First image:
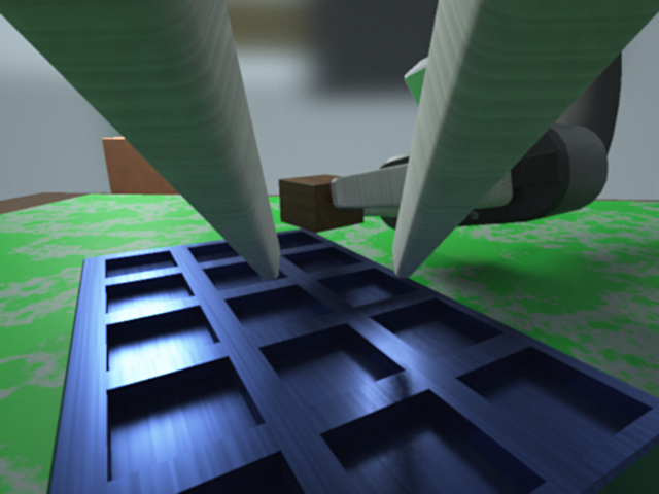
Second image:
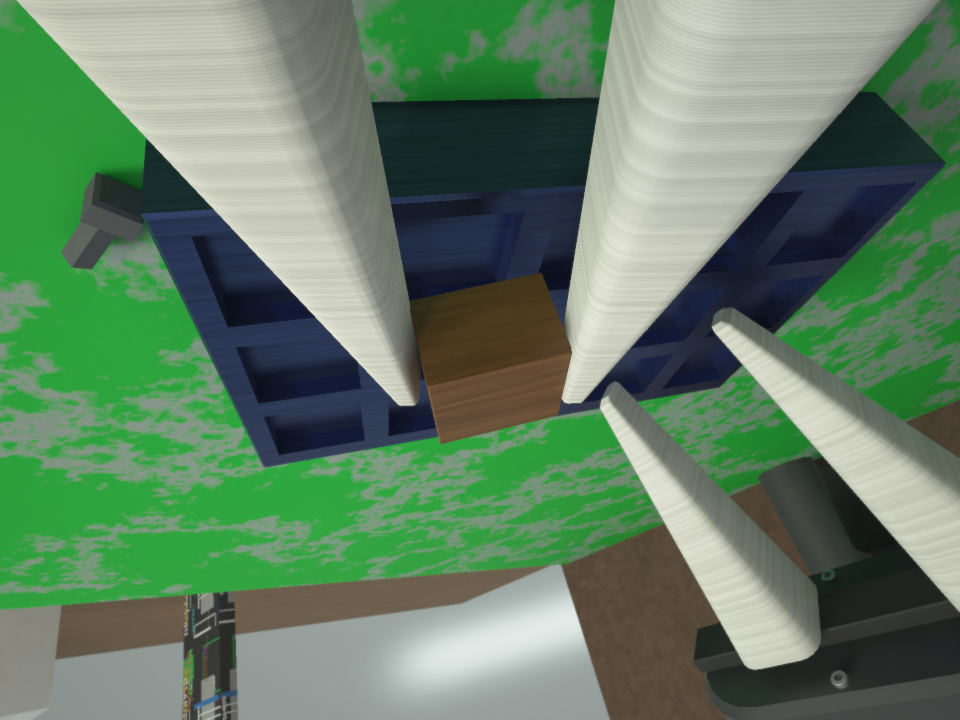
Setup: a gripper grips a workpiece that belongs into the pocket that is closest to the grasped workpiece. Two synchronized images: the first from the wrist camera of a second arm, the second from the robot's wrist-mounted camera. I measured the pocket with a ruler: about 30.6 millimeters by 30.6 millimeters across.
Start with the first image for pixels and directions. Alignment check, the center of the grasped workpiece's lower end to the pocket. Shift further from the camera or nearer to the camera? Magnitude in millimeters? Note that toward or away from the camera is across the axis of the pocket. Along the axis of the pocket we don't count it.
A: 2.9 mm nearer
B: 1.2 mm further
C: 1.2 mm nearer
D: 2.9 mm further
B

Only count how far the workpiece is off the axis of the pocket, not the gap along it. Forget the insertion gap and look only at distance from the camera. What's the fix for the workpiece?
Move it away from the camera.

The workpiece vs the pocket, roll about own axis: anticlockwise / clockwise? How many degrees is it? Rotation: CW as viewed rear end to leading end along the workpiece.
anticlockwise, 9.5 degrees
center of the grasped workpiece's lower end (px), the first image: [321, 222]
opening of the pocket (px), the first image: [321, 258]
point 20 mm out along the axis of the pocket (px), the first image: [320, 219]
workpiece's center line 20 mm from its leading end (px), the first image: [320, 180]
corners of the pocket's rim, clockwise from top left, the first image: [280, 255], [333, 246], [364, 262], [306, 273]
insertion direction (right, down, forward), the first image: [0.01, 0.96, 0.29]
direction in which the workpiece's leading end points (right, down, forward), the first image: [0.01, 0.96, 0.29]
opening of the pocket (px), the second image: [452, 263]
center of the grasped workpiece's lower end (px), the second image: [476, 324]
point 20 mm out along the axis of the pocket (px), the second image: [472, 329]
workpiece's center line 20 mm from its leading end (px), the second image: [500, 400]
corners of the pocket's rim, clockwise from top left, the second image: [390, 221], [524, 211], [501, 296], [389, 309]
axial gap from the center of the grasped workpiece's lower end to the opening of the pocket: 18.6 mm
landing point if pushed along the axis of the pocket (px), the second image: [457, 263]
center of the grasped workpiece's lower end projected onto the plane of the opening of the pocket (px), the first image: [322, 259]

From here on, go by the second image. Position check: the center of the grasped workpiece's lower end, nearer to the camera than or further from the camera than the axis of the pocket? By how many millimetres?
further, 0.6 mm
